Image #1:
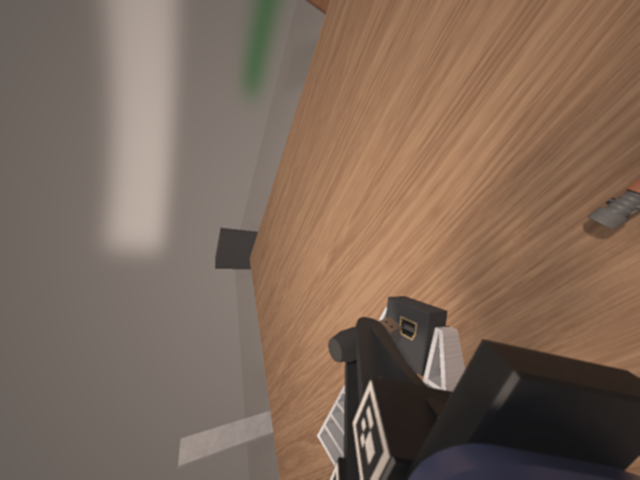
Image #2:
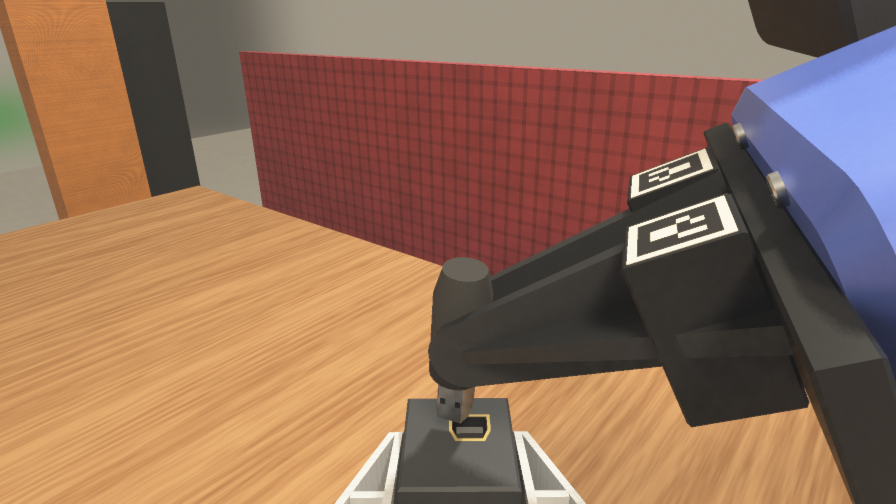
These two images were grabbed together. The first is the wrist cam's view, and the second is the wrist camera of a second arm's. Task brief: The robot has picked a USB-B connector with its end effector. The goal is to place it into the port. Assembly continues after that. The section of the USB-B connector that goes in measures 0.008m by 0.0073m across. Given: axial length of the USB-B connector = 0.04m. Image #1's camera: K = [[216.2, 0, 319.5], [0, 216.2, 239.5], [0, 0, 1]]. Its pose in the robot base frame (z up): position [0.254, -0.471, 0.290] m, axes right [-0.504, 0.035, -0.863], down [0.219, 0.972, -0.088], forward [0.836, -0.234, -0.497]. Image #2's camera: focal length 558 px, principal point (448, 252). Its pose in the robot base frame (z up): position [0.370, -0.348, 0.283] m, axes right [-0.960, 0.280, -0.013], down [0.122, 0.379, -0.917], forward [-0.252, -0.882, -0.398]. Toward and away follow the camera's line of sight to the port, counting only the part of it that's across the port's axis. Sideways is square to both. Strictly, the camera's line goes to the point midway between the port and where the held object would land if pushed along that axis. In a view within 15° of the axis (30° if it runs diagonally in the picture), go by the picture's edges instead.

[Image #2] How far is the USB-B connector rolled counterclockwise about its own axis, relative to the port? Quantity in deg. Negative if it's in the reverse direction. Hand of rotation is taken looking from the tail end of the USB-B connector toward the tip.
-17

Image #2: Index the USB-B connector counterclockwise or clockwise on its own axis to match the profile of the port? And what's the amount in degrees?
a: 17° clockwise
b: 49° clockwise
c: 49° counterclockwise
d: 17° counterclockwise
d

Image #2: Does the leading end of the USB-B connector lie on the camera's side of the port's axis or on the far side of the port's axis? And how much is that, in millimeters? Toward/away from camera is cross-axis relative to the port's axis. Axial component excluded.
camera's side, 0.5 mm

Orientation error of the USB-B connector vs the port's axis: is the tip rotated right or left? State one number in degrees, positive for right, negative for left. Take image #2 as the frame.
-4

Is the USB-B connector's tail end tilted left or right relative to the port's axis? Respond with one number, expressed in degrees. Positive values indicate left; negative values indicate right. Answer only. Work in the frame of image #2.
-4

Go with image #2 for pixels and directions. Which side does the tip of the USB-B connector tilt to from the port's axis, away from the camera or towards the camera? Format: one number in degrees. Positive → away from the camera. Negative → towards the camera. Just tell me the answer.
6

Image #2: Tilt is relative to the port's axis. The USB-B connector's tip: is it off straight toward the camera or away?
Away, by 6°.
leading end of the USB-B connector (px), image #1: (394, 327)
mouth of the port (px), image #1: (407, 328)
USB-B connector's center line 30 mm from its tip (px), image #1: (351, 343)
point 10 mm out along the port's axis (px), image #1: (394, 330)
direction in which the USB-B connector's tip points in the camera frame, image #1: [0.83, -0.02, 0.55]
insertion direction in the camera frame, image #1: [0.86, 0.10, 0.50]
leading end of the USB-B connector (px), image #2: (453, 410)
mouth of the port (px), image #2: (469, 427)
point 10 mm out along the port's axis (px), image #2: (469, 393)
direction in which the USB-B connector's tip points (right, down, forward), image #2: [-0.06, 0.87, 0.49]
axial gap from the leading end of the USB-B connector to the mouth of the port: 5.6 mm
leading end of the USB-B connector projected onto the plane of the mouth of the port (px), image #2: (453, 428)
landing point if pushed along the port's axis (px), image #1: (401, 326)

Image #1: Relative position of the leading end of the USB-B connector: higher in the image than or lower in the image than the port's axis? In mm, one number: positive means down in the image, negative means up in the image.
-1.6
